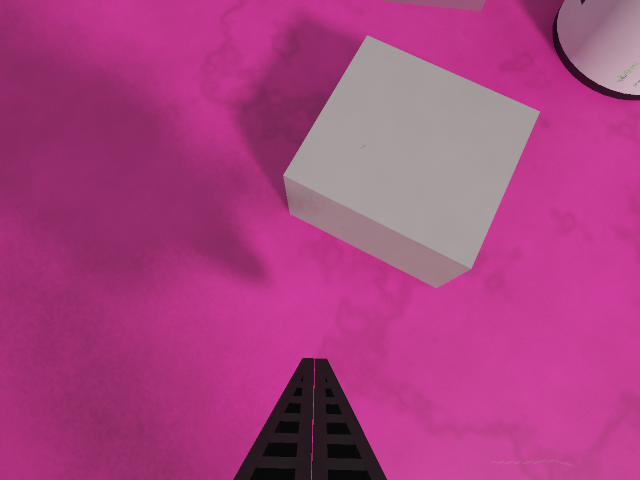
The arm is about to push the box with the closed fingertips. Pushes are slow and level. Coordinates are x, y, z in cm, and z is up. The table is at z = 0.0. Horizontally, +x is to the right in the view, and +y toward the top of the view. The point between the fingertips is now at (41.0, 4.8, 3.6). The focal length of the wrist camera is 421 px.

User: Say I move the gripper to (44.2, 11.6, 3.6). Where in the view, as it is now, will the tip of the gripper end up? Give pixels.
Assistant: (394, 185)

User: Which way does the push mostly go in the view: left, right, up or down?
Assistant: up

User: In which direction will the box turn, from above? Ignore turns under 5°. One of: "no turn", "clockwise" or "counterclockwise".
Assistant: no turn
